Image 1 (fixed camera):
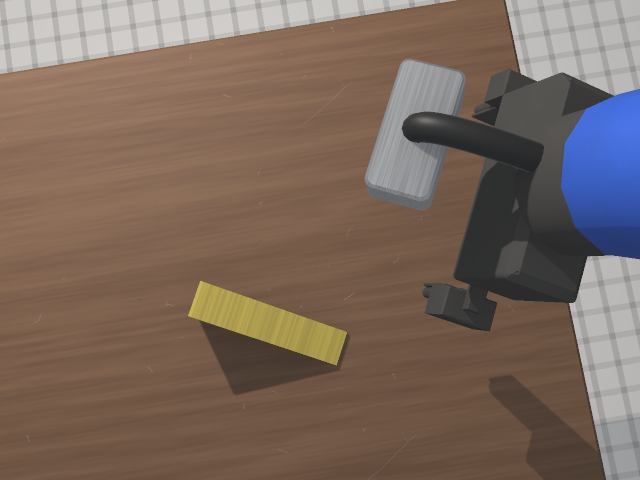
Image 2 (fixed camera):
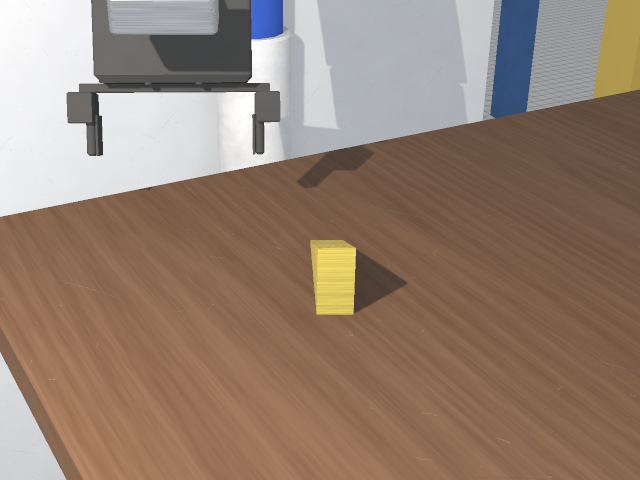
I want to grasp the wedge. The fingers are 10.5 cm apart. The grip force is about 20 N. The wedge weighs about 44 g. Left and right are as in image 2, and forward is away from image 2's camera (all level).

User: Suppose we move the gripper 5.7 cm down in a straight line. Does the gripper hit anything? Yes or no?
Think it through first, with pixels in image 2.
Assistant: Path of the gripper's tip: (177, 154) to (181, 228)
Height above the table: 4.9 cm to -0.8 cm
After 4.6 cm, a finger hits the table at (107, 213).
Answer: Yes
